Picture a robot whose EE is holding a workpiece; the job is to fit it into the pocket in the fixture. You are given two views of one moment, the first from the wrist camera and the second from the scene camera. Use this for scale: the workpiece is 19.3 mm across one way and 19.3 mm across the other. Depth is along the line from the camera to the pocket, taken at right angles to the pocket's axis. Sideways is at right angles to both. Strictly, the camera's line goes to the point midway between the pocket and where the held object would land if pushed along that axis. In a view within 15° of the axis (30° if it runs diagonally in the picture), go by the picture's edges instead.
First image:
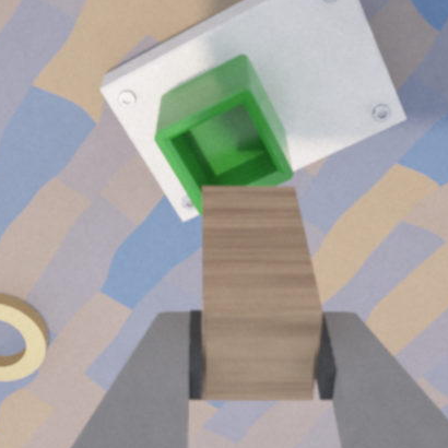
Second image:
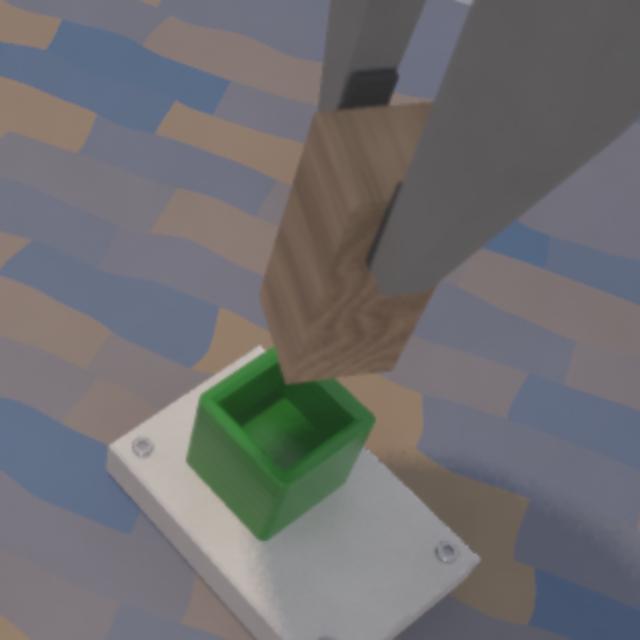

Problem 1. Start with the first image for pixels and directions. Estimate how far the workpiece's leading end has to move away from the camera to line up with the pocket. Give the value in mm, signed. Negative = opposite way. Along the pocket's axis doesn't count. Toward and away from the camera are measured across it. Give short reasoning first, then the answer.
The first image: tip at (246, 225), pocket at (224, 157)
The second image: tip at (323, 334), pocket at (287, 408)
Let g be the gap along the axis, d the offset away from the first image's camera, and s the offset to the right in the first image
s ≈ 4.4 mm
In the first image it looks 14.7 mm out along the axis: 0.43 g + 0.9 d - 0.02 s = 14.7
In the second image it looks 14.5 mm out along the axis: 0.56 g - 0.48 d - 0.68 s = 14.5
Solving: g = 32.2 mm, d = 1.1 mm
=> -1.1
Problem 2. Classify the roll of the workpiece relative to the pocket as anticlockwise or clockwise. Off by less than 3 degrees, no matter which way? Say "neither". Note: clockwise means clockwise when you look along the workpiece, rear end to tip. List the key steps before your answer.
Across its tip, its midline runs from (205, 225) to (288, 225)
Matched to the pocket, that would run from (210, 242) to (284, 208)
So it's rolled about 28° clockwise
=> Clockwise
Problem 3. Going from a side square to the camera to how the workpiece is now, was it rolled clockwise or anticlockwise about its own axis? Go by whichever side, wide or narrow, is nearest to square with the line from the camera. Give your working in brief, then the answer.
Across its tip, its midline runs from (205, 225) to (288, 225)
Square to the camera, that would run from (205, 229) to (288, 221)
So it's rolled about 7° clockwise
=> Clockwise
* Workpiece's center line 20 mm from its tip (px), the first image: (251, 276)
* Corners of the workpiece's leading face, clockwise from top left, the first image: (205, 188), (291, 188), (285, 260), (205, 260)
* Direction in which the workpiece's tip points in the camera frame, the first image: [0.00, -0.56, 0.83]
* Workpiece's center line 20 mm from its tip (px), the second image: (352, 263)
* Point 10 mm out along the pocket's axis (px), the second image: (296, 381)
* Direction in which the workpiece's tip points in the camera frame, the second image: [-0.03, 0.50, 0.86]
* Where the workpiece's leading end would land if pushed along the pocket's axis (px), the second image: (289, 427)
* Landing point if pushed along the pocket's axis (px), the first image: (242, 160)
